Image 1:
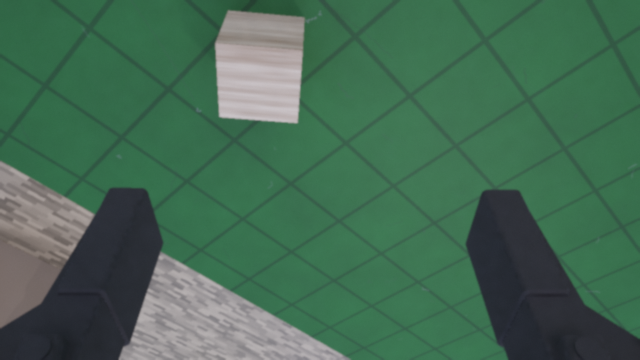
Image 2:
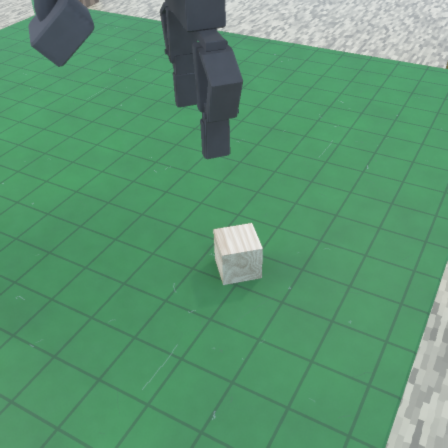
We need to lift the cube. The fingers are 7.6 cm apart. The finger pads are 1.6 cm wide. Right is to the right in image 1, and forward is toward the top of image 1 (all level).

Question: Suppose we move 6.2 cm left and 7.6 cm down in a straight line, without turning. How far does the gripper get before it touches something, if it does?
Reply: All the way
